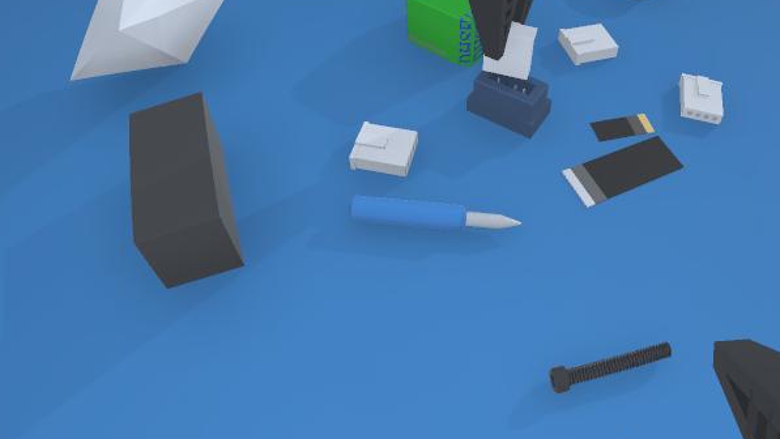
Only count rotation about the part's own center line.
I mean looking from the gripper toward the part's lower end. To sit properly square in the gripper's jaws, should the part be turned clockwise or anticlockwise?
clockwise

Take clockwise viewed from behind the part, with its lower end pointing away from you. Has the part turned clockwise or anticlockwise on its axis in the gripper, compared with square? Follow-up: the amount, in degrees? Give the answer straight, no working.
anticlockwise, 15°

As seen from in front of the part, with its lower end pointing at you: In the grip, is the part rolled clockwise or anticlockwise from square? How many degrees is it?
clockwise, 15°
